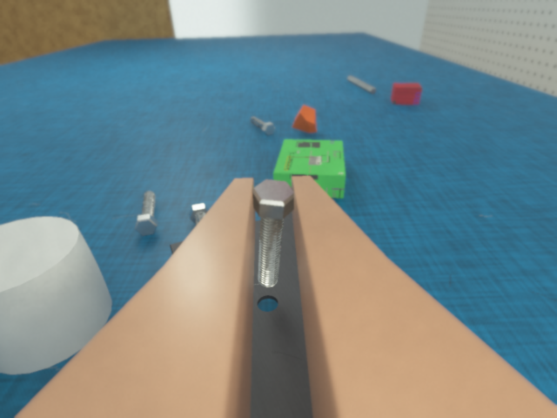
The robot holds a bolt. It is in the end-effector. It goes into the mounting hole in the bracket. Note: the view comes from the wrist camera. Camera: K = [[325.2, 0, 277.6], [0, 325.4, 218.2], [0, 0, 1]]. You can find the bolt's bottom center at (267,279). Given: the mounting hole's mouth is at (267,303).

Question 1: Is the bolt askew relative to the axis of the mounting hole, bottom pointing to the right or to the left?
Left

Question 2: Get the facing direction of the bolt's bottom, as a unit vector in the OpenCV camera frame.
[-0.07, 0.76, 0.65]

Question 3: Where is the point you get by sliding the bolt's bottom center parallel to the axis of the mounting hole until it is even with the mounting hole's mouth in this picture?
(268,292)

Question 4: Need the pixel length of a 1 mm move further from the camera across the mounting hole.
2.6

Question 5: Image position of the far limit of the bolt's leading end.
(267,272)

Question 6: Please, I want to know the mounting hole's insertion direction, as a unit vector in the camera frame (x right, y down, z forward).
[0.02, 0.83, 0.56]

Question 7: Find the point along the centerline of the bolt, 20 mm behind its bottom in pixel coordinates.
(271,230)

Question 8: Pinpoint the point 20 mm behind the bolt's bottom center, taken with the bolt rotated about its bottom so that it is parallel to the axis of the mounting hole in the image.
(264,224)

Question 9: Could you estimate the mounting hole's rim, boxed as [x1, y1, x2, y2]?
[257, 295, 278, 311]

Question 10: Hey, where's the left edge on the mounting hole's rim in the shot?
(257,304)

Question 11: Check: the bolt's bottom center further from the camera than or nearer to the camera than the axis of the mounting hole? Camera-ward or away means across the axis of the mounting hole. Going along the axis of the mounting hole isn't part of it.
Further

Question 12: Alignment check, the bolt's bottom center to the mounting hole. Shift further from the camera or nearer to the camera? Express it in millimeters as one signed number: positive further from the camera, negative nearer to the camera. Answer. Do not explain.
-4.1

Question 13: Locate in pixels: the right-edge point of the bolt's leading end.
(277,279)

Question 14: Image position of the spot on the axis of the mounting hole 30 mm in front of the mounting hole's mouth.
(262,219)

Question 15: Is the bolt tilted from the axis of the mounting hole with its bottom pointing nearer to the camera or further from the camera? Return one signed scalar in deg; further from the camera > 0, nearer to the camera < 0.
7

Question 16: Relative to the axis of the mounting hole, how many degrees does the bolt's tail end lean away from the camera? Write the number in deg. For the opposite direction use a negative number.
-7

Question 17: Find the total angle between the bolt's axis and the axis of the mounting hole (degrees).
8

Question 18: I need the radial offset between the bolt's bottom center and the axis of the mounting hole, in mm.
4.1
